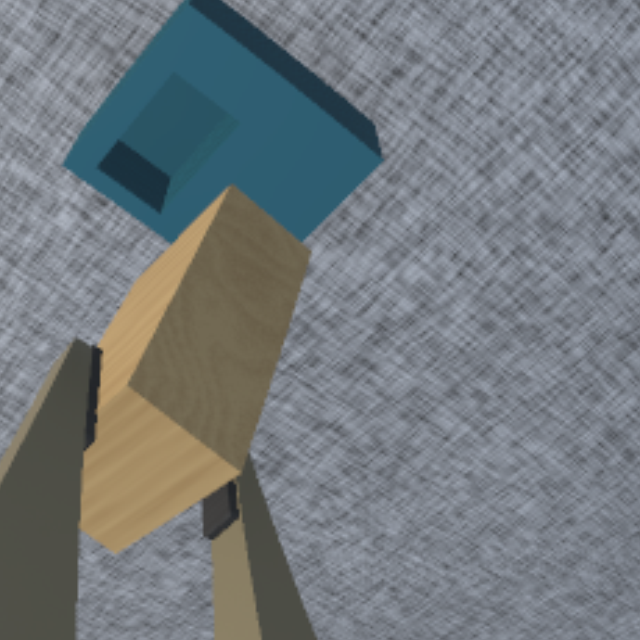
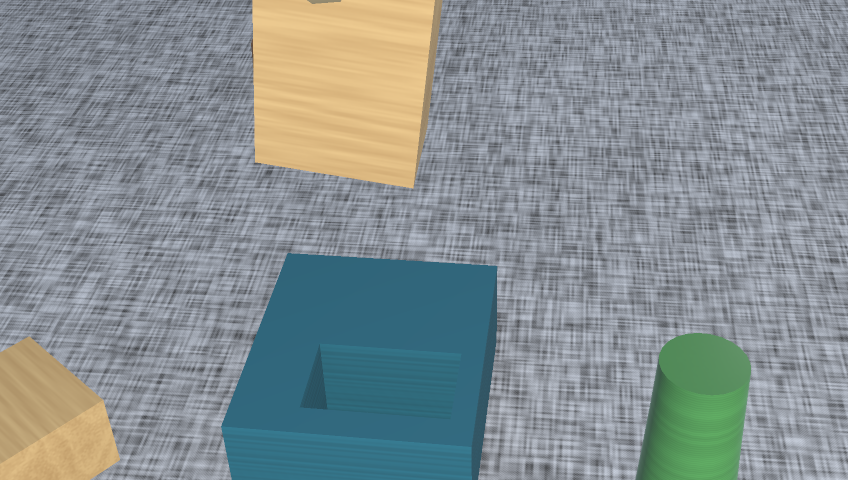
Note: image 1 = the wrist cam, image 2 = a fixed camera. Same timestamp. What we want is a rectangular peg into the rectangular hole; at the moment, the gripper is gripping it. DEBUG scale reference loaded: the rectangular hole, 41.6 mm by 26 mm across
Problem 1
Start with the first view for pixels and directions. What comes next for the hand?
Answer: Tilt the rectangular peg's tail end 9° right and 4° closer to the camera, pivoting on its tip. Shift the rectangular peg 21.7 mm left. Then guide it straight in.

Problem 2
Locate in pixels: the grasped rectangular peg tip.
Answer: x=219, y=267

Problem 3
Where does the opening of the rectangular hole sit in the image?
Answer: x=166, y=145

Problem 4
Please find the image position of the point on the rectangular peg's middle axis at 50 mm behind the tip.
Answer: x=157, y=400

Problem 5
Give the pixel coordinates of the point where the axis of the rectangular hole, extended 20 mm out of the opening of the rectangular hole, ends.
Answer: x=158, y=172

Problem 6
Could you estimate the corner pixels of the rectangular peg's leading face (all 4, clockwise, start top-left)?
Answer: x=231, y=183, x=312, y=251, x=209, y=341, x=135, y=281

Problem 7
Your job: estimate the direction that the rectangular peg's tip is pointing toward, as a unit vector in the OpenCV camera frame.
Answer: [0.31, -0.54, 0.78]

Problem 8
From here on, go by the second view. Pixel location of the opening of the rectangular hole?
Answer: x=382, y=379

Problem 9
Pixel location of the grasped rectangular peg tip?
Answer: x=343, y=144

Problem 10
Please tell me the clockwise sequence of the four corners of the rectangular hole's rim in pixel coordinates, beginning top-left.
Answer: x=319, y=343, x=461, y=353, x=450, y=419, x=299, y=407

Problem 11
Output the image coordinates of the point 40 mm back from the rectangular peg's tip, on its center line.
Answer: x=350, y=13

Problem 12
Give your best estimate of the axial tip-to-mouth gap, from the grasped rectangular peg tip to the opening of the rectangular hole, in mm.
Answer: 65.1 mm

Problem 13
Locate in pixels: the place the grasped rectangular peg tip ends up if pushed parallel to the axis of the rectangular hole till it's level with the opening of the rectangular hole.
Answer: x=360, y=331

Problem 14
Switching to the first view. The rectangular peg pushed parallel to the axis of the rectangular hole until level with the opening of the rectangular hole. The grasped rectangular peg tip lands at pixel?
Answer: x=234, y=159
